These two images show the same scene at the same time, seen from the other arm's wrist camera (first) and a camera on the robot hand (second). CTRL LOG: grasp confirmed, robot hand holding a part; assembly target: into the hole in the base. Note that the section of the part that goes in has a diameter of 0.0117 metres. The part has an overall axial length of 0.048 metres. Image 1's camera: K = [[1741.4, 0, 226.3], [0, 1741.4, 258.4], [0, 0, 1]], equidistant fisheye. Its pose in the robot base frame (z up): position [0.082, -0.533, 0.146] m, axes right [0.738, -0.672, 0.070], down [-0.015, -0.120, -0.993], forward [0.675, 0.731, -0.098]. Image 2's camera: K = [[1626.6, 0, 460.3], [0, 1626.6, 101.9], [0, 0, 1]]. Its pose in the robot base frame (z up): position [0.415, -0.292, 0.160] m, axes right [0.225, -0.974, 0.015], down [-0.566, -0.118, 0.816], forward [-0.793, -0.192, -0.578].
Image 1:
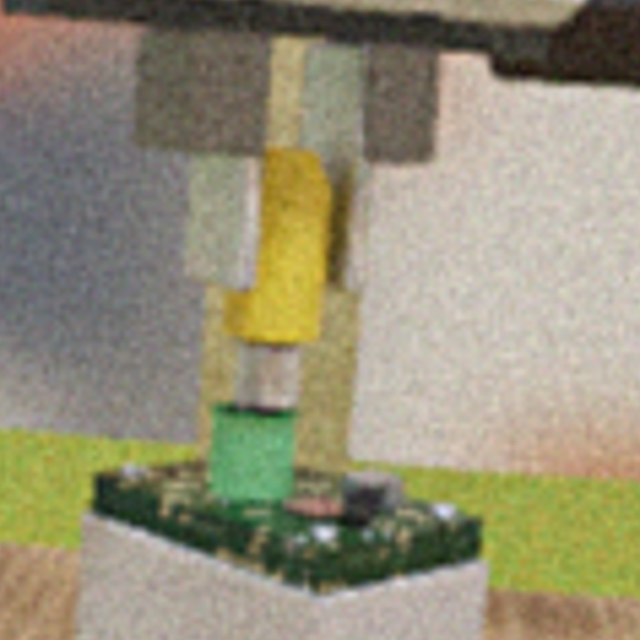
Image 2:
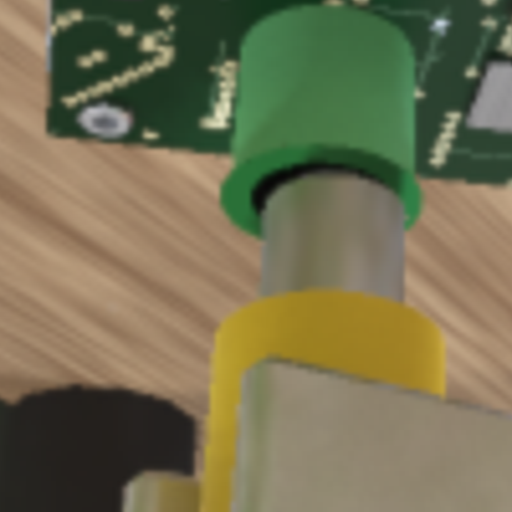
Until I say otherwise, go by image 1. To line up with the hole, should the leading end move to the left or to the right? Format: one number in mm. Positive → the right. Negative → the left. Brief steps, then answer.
Leading end at (264, 409), hole at (255, 410)
Gap along the axis ≈ 0.2 mm
Pushed straight in, it lands at (264, 410)
Its miss has a component of 8.9 px to the right
Scale that way ≈ 5.47 px/mm
Offset = 8.9 / 5.47 = 1.6 mm
=> -1.6
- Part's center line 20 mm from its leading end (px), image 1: (272, 301)
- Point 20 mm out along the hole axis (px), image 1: (263, 302)
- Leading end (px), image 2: (336, 196)
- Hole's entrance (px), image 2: (321, 200)
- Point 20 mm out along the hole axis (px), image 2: (312, 420)
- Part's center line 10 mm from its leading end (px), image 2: (331, 301)
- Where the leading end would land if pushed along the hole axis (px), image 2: (336, 194)
